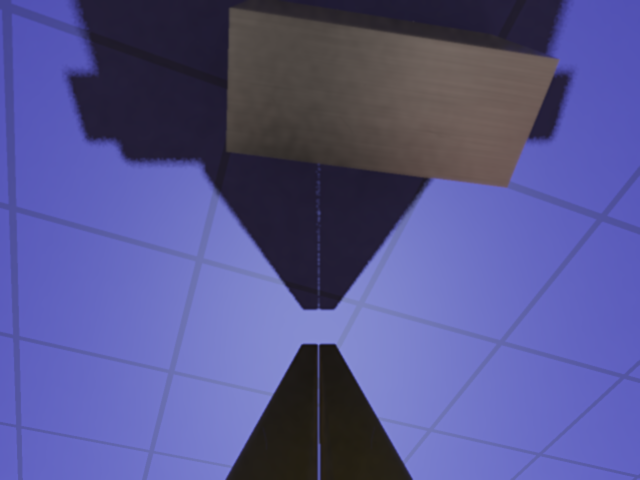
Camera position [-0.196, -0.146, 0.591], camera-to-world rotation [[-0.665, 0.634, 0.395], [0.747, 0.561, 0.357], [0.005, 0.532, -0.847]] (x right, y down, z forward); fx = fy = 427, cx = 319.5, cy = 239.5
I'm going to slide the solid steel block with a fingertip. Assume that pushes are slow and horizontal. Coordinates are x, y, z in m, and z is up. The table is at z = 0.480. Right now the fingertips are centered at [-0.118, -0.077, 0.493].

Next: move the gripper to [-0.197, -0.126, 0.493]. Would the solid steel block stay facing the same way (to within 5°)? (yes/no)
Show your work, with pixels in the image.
The push goes from [318, 352] to [395, 42].
In the image, it goes mostly up.
The center of mass is at [373, 85].
The push's line passes right of the center of mass.
Pushing up, right of the center of mass, turns it counterclockwise.
Answer: no
